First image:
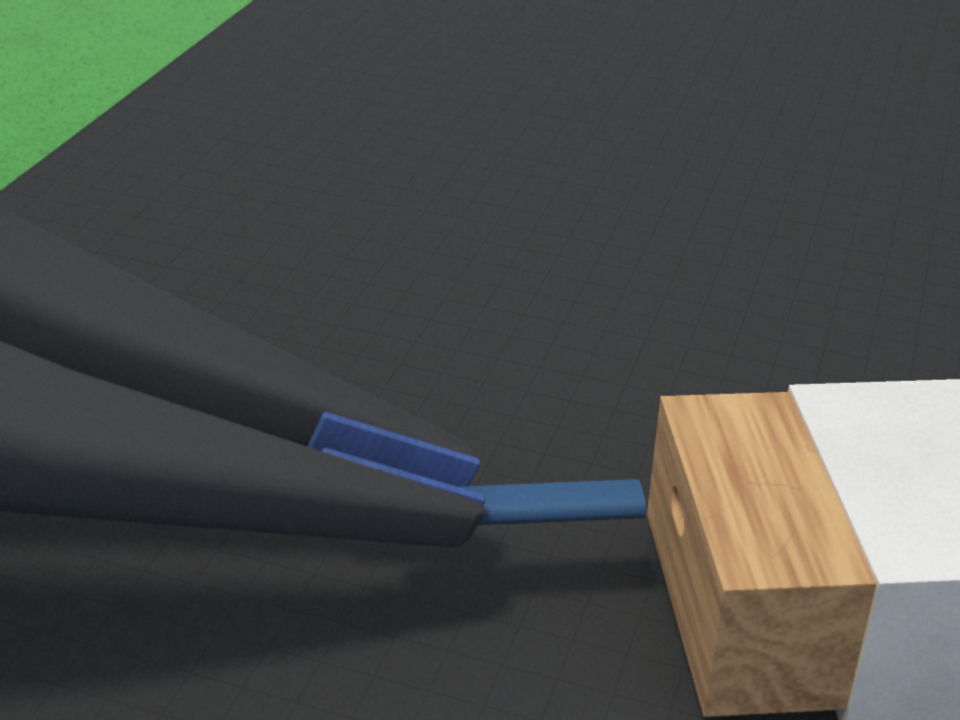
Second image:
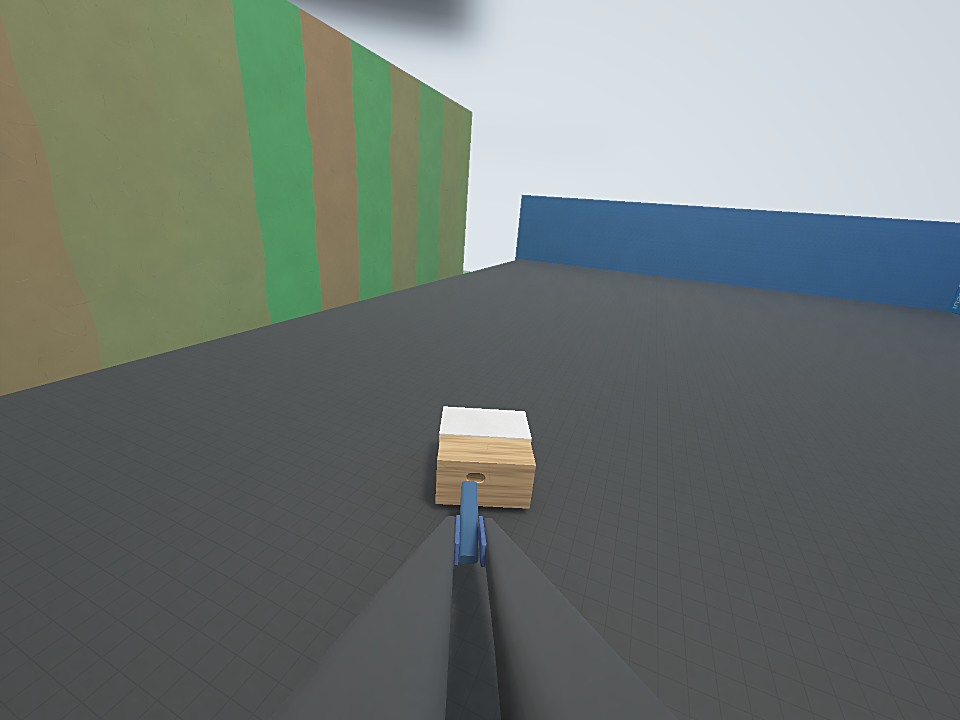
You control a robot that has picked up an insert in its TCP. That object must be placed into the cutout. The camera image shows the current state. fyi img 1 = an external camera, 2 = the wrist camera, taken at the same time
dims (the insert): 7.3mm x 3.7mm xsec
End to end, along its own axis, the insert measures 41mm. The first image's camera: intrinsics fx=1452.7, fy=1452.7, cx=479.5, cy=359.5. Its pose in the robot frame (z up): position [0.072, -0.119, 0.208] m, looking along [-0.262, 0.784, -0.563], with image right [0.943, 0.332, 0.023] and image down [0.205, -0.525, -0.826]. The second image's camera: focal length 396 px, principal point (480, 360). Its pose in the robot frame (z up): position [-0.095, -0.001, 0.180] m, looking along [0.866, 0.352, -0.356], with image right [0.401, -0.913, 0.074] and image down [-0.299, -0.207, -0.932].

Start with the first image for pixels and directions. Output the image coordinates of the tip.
(641, 498)
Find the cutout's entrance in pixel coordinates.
(677, 510)
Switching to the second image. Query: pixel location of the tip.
(469, 484)
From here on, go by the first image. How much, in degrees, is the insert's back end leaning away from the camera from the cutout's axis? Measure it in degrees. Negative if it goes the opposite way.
0
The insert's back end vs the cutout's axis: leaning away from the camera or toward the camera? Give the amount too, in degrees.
0 deg
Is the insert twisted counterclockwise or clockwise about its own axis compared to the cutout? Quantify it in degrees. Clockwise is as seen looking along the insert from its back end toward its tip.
0 deg
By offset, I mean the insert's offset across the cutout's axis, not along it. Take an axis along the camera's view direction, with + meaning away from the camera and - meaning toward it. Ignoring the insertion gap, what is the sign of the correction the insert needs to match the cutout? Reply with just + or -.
-
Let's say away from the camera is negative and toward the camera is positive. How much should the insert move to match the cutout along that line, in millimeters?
+2 mm
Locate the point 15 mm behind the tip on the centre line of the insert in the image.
(545, 502)
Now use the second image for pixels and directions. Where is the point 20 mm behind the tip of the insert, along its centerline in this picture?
(468, 516)
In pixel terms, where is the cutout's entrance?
(475, 478)
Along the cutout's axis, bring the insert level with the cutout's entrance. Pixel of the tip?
(469, 477)
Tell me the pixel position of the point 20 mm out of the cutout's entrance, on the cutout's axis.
(475, 508)
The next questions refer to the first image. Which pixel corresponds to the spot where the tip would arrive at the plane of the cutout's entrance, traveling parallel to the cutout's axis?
(674, 497)
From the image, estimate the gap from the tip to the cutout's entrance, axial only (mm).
5 mm
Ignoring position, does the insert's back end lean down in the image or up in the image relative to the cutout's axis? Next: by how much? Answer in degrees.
0 deg
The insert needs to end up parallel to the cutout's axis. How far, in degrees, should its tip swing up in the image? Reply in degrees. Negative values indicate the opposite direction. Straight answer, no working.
0
